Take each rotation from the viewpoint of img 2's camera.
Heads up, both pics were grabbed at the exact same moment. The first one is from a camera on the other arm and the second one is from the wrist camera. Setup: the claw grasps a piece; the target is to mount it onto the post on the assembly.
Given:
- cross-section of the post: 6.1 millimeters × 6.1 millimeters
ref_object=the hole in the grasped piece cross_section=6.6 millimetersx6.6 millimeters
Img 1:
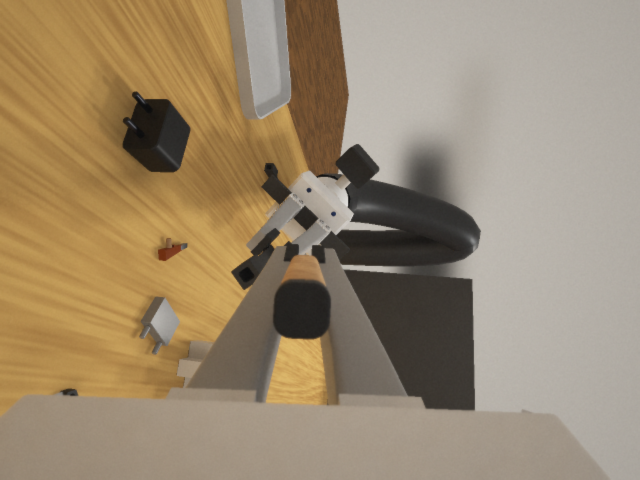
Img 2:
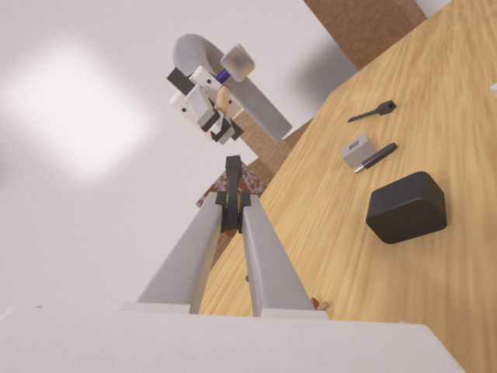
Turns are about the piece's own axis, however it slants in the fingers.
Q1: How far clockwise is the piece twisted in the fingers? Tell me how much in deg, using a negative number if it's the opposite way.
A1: -12.1

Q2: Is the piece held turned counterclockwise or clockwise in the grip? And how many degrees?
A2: counterclockwise, 12.1°
